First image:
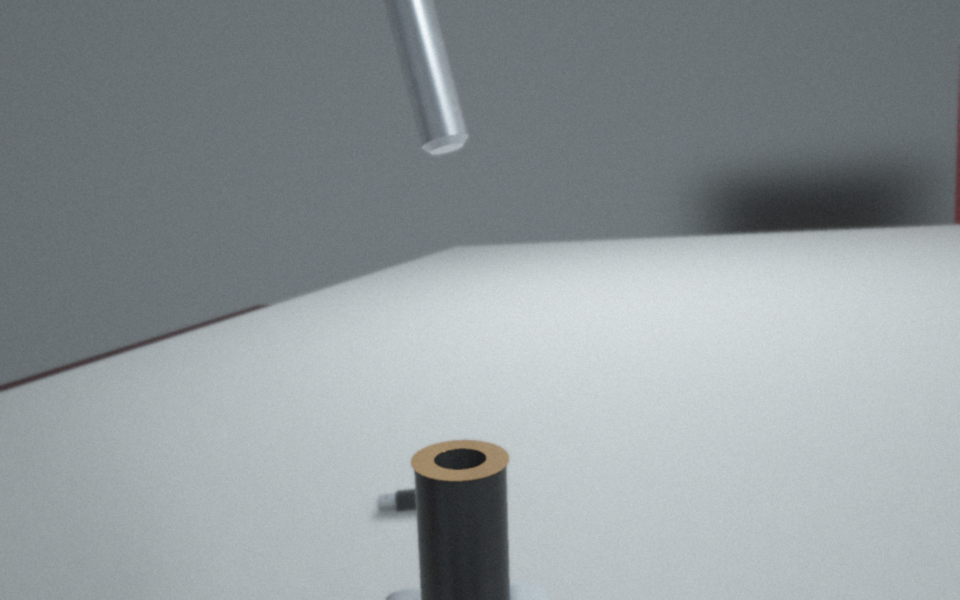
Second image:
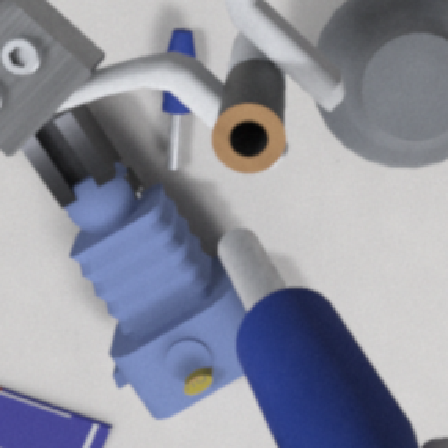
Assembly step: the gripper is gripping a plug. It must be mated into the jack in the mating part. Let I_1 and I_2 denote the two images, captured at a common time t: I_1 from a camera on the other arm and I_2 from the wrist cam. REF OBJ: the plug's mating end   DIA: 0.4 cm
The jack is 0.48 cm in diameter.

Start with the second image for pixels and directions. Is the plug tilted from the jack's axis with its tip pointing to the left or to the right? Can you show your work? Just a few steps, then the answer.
Tip at (237, 244)
30 mm back along its center line: (334, 421)
If it were straight, that would be at (213, 446)
The difference has a component of 118.4 px to the right
At about 14.35 px/mm, that's 118.4 / 14.35 = 8.3 mm
Its rear end leans asin(8.3 / 30) = 16° that way, so its tip points to the left
Final answer: Left
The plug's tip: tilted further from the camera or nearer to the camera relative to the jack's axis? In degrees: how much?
4° further
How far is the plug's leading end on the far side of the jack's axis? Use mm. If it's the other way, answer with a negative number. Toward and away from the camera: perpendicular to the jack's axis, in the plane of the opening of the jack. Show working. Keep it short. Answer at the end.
The second image: tip at (237, 244), jack at (248, 138)
The first image: tip at (446, 149), jack at (460, 459)
Let g be the gap along the axis, d the offset away from the second image's camera, and s the offset to the right in the second image
s ≈ 0.2 mm
In the second image it looks 10.1 mm out along the axis: 0.37 g + 0.93 d = 10.1
In the first image it looks 25.1 mm out along the axis: 0.92 g + 0.24 d + 0.32 s = 25.1
Solving: g = 27.2 mm, d = 0.0 mm
Final answer: 0.0
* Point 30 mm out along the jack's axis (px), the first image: (446, 115)
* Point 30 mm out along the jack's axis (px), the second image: (233, 257)
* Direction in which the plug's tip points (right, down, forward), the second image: [-0.32, -0.19, 0.93]
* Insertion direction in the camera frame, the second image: [-0.04, -0.23, 0.97]
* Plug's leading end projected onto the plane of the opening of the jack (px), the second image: (250, 139)
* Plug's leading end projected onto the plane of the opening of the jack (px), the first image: (459, 458)
